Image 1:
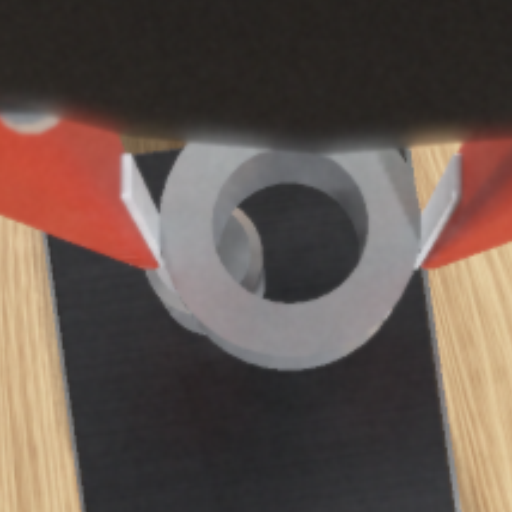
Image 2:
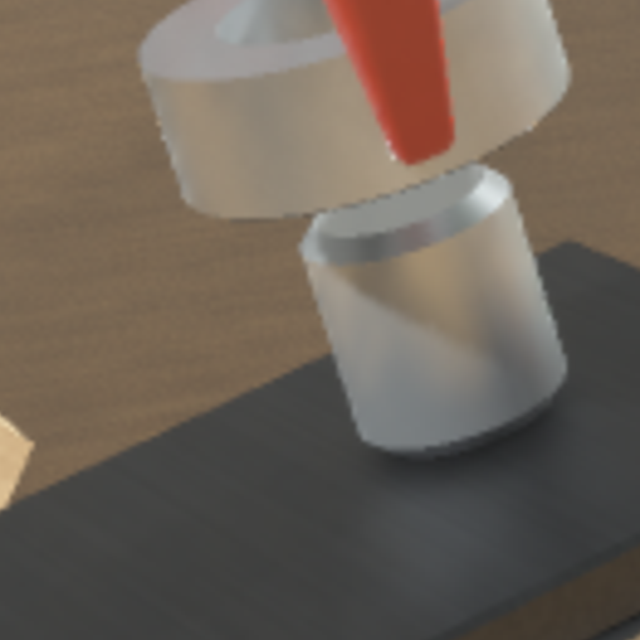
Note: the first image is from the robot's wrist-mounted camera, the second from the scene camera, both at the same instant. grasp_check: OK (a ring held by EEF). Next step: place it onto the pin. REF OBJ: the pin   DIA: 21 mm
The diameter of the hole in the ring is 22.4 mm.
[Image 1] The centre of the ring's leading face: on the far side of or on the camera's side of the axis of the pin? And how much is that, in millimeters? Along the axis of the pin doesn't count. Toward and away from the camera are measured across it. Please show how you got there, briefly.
Image 1: leading end at (289, 252), pin at (201, 252)
Image 2: leading end at (377, 133), pin at (399, 197)
Let g be the gap along the axis, d the offset away from image 1's camera, and s the offset to the right in image 1
s ≈ 14.4 mm
In image 1 it looks -4.4 mm out along the axis: 0.29 g + 0.94 d - 0.16 s = -4.4
In image 2 it looks 6.3 mm out along the axis: 0.95 g + 0.12 d - 0.3 s = 6.3
Solving: g = 11.9 mm, d = -5.9 mm
Answer: camera's side, 5.9 mm
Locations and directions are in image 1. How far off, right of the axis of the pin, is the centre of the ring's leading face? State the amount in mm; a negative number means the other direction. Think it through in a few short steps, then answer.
Leading end at (289, 252), pin at (201, 252)
Gap along the axis ≈ 11.8 mm
Pushed straight on, it lands at (288, 272)
Its miss has a component of 82.5 px right
Scale that way ≈ 5.75 px/mm
Offset = 82.5 / 5.75 = 14.3 mm
Answer: 14.3
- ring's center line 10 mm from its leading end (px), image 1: (289, 233)
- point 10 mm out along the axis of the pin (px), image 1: (195, 235)
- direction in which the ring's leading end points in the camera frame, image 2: [0.28, 0.94, 0.17]
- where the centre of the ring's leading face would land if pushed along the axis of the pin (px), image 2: (413, 249)
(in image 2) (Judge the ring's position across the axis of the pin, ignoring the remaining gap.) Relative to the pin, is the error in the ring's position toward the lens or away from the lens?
Toward the lens
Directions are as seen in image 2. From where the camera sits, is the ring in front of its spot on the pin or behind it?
in front
